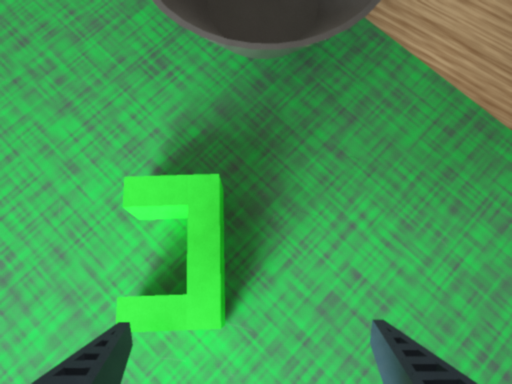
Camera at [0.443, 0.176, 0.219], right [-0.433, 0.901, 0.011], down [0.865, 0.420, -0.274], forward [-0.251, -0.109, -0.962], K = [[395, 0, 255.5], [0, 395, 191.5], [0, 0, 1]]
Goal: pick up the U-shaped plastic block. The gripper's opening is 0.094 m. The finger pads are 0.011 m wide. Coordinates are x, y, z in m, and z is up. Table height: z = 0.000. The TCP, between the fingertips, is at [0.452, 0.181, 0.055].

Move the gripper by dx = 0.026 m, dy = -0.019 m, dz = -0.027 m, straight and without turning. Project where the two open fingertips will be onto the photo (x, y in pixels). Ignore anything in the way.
[81, 366] and [293, 364]

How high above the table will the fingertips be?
0.028 m

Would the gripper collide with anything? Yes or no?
No

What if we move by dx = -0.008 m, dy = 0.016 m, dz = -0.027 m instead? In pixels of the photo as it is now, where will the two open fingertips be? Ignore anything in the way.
[186, 328] and [391, 326]

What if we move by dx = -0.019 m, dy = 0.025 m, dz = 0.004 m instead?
[208, 316] and [450, 314]

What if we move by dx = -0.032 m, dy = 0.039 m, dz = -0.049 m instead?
[254, 302] and [434, 300]
